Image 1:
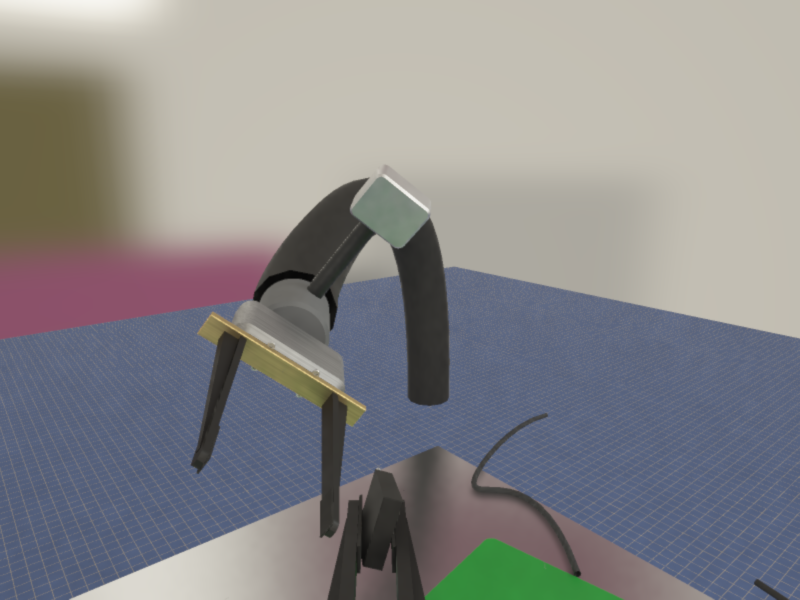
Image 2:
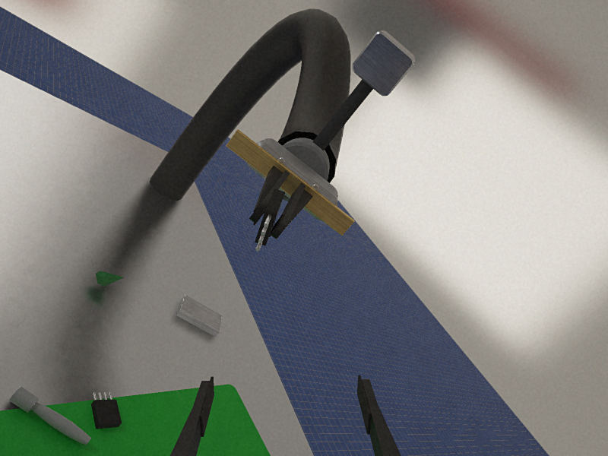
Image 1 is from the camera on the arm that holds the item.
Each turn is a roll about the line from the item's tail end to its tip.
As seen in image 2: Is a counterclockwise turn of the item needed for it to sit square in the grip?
No

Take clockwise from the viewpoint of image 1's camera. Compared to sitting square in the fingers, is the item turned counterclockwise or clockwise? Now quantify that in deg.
Clockwise, 16.8°

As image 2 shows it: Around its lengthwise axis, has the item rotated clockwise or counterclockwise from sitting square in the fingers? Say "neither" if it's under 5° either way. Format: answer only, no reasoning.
Counterclockwise
